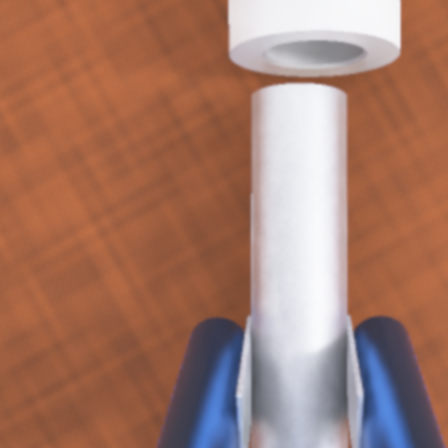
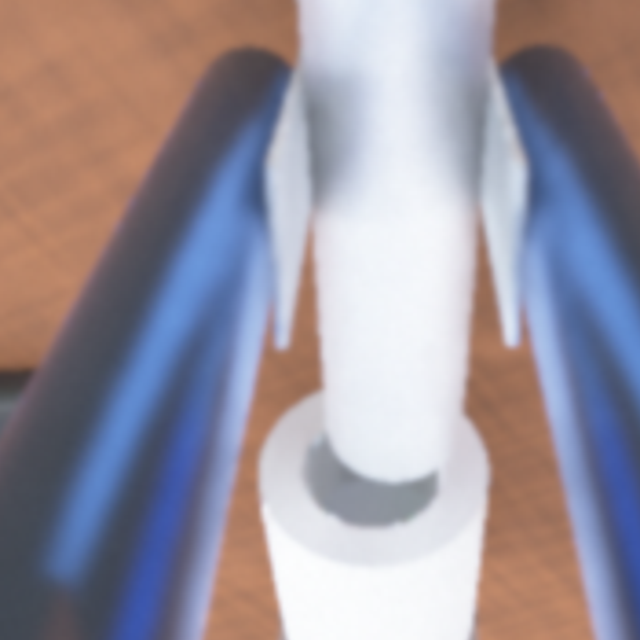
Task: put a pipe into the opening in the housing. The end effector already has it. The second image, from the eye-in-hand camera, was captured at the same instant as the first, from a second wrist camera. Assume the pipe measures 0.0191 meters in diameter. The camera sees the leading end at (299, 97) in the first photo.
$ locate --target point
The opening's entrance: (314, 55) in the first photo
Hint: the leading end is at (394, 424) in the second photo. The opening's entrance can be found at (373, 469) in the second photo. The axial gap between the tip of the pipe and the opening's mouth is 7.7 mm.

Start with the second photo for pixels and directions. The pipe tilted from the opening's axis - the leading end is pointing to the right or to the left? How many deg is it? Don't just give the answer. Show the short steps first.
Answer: Leading end at (394, 424)
50 mm back along its center line: (395, 169)
If it were straight, that would be at (391, 158)
The difference has a component of 3.6 px to the right
At about 8.99 px/mm, that's 3.6 / 8.99 = 0.4 mm
Its back end leans asin(0.4 / 50) = 0° that way
So: 0°
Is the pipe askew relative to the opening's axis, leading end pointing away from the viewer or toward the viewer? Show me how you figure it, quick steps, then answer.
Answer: If it were straight, the pipe would be seen about 36° from end-on
It's seen about 34° from end-on
Its back end leans 36 - 34 = 2° toward the viewer, so its leading end points away from the viewer
So: away
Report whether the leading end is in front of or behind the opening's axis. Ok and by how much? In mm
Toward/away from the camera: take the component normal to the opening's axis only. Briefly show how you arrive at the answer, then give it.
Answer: The second photo: leading end at (394, 424), opening at (373, 469)
The first photo: leading end at (299, 97), opening at (314, 55)
Let g be the gap along the axis, d the offset away from the second photo's camera, and s the offset to the right in the second photo
s ≈ 3.2 mm
In the second photo it looks 6.4 mm out along the axis: 0.56 g + 0.83 d - 0.01 s = 6.4
In the first photo it looks 8.1 mm out along the axis: 0.96 g + 0.26 d = 8.1
Solving: g = 7.8 mm, d = 2.5 mm
So: 2.5 mm behind
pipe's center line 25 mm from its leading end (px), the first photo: (299, 220)
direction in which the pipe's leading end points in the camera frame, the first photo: [0.00, -1.00, 0.05]
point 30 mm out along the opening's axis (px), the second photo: (368, 338)
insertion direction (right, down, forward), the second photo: [0.01, 0.80, 0.60]
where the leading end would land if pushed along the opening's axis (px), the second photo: (394, 454)
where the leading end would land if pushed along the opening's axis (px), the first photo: (298, 59)
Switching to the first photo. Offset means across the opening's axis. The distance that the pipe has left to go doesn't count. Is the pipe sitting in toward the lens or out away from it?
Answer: out
